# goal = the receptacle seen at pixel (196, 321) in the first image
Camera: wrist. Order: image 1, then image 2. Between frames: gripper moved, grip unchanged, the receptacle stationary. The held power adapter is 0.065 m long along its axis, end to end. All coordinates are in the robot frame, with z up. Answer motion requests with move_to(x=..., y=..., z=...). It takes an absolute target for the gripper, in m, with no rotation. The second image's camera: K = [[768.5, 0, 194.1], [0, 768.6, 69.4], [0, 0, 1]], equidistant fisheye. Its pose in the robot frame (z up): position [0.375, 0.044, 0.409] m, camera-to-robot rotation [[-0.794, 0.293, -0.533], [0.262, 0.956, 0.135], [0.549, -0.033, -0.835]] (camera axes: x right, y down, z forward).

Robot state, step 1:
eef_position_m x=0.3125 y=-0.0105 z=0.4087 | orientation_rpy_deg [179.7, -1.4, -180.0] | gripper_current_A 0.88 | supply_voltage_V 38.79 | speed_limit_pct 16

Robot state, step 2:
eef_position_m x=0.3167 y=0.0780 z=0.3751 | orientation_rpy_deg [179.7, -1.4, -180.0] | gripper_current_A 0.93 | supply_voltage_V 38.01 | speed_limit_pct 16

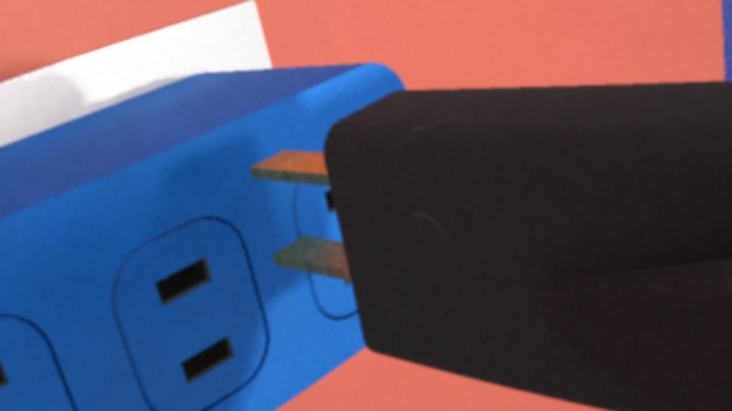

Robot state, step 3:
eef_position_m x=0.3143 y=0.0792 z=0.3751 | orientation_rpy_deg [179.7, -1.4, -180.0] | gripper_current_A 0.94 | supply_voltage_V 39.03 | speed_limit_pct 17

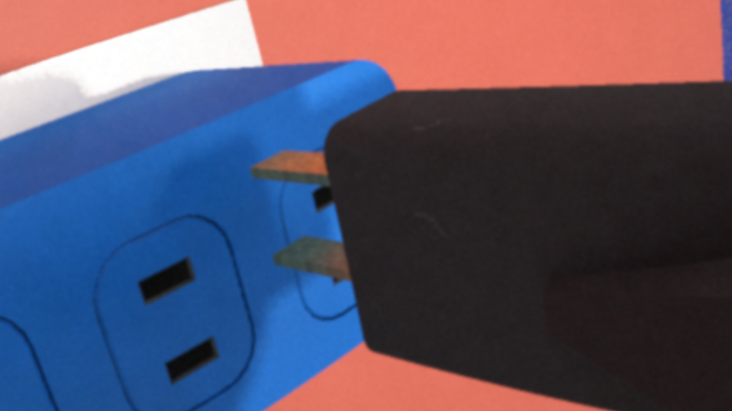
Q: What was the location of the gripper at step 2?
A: x=0.3167 y=0.0780 z=0.3751
